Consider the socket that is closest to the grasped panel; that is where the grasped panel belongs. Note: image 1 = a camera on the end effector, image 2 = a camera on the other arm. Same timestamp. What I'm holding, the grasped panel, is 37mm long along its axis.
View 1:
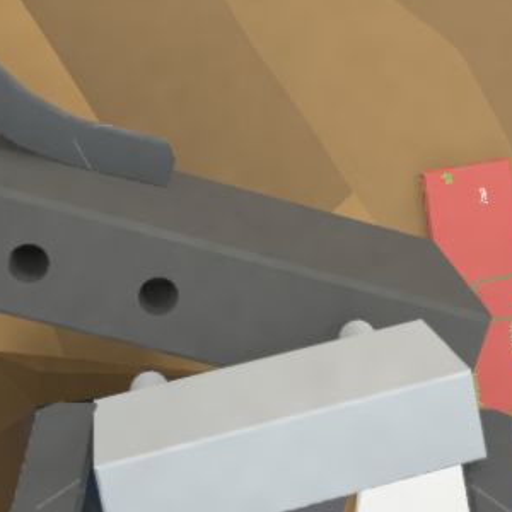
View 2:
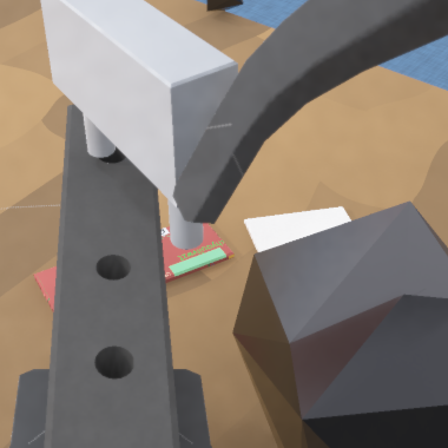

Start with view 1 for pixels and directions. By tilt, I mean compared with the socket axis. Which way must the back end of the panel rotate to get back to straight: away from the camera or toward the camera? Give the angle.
Away from the camera, 4°

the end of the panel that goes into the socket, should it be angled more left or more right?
right

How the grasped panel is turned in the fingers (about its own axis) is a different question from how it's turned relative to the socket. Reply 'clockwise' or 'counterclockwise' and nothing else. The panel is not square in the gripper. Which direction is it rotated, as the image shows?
counterclockwise

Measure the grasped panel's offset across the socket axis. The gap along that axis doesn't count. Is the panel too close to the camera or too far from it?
Too far

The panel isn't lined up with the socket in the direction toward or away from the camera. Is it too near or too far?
Too far

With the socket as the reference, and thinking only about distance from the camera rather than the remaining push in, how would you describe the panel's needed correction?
Closer to the camera

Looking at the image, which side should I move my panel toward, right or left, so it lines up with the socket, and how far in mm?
Right, 2 mm

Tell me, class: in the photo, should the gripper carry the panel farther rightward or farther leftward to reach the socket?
It should carry it farther rightward.

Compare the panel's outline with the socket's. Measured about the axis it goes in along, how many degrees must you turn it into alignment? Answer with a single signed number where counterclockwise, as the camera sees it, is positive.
-28 degrees

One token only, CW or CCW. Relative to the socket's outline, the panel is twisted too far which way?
CCW

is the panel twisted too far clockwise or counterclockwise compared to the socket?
counterclockwise
